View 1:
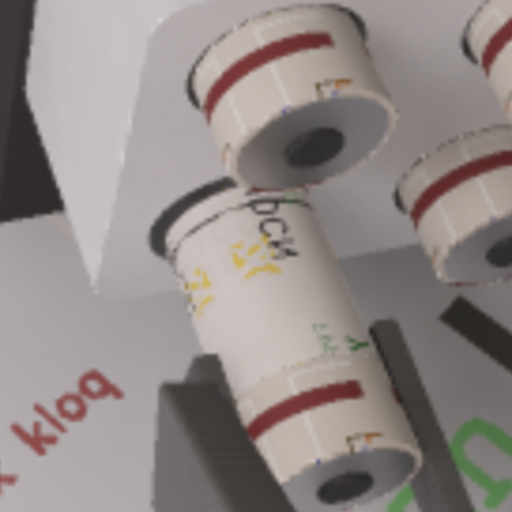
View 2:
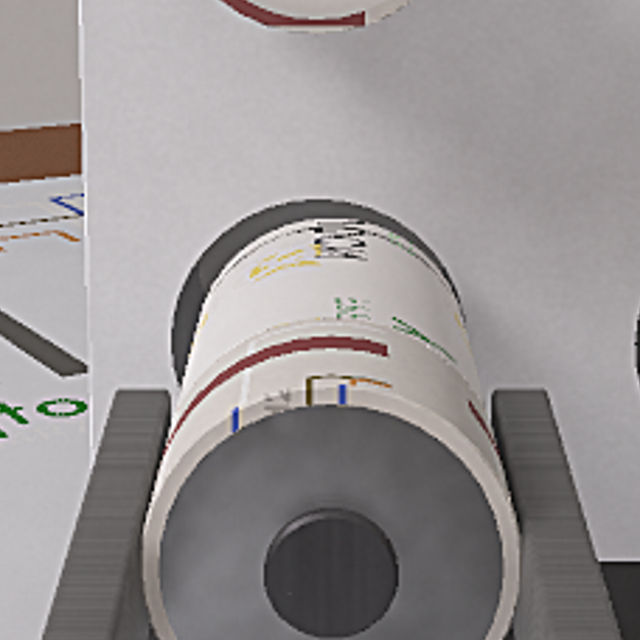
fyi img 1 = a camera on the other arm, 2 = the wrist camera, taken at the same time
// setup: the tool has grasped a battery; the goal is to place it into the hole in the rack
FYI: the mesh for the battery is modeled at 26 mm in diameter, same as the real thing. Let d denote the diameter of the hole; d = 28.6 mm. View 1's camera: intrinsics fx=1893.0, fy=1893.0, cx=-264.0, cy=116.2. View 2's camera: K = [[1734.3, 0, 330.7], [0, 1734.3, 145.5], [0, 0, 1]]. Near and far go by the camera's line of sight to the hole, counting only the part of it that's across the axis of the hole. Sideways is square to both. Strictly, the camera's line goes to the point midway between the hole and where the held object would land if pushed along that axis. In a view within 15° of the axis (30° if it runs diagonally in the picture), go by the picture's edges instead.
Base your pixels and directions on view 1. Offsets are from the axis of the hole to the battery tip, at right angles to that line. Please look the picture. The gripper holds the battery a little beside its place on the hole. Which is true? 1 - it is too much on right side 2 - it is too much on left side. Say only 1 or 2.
1

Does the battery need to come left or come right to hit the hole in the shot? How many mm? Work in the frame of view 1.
Left, 1.1 mm

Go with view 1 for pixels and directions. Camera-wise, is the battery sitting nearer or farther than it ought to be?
farther
